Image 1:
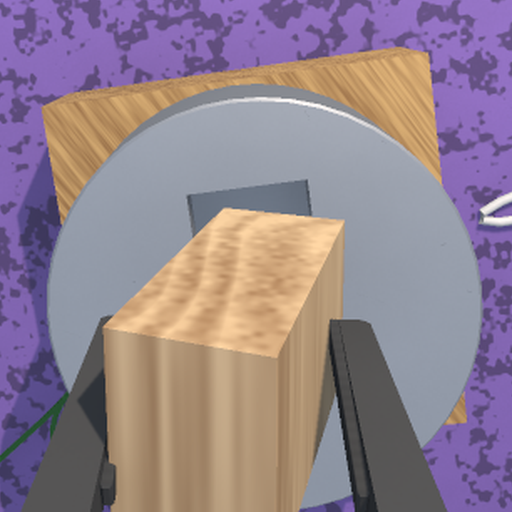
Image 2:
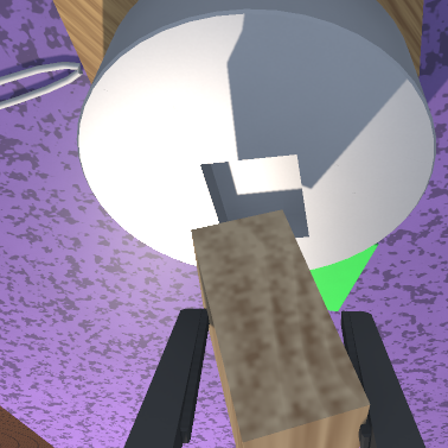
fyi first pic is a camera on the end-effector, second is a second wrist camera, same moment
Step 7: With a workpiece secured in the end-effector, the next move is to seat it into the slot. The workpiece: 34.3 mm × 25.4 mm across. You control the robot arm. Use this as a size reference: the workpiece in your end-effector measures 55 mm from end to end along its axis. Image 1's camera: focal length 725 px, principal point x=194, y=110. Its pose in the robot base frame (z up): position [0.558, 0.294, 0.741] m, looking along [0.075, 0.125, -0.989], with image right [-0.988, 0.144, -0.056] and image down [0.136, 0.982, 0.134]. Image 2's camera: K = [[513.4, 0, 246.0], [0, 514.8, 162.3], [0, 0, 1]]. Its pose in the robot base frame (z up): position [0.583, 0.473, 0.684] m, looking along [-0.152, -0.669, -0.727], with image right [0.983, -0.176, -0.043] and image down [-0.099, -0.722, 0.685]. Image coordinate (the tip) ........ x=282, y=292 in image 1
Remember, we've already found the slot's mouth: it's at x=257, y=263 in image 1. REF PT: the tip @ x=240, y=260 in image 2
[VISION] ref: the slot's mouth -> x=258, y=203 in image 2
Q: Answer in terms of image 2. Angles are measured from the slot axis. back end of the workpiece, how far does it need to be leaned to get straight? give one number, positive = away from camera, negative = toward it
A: +4.6°
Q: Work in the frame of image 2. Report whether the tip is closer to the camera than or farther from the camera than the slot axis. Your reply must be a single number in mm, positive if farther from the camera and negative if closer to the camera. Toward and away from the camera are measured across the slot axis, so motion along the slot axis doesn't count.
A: 1.8
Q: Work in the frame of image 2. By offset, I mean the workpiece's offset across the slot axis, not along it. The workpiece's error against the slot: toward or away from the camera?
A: Away
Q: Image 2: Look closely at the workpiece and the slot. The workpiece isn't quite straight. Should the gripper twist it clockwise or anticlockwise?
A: anticlockwise
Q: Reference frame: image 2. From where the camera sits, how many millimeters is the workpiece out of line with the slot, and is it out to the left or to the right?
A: 4.5 mm, to the left
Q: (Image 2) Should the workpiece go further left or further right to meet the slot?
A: right
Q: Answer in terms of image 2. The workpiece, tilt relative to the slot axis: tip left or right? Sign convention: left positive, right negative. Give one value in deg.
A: 17.1
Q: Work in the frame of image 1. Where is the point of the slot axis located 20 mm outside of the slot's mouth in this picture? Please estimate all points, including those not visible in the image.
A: x=260, y=296
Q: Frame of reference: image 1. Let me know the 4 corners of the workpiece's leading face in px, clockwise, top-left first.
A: x=224, y=207, x=345, y=220, x=341, y=377, x=225, y=356
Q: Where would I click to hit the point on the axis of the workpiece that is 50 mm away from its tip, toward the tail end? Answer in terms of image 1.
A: x=200, y=433
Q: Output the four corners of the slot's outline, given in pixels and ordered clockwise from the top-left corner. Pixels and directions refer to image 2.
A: x=199, y=164, x=296, y=154, x=309, y=236, x=225, y=243
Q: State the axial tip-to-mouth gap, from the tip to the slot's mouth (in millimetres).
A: 21.2 mm
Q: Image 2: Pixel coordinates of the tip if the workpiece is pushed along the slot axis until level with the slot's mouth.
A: x=243, y=206
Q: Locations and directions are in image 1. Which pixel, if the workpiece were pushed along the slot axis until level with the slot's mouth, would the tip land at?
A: x=276, y=258
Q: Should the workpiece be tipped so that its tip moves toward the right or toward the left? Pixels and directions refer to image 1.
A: Its tip should move toward the left.
